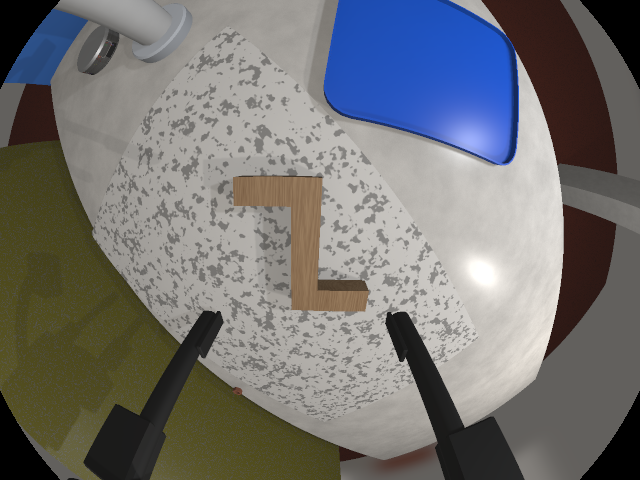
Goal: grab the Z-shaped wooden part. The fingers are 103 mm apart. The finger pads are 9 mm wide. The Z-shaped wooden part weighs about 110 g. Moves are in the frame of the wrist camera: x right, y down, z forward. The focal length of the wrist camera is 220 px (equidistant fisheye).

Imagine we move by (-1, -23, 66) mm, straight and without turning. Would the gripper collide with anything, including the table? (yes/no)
no

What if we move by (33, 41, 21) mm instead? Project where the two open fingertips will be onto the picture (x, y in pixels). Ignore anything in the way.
(280, 359) and (413, 352)

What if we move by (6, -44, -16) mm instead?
(214, 249) and (407, 247)
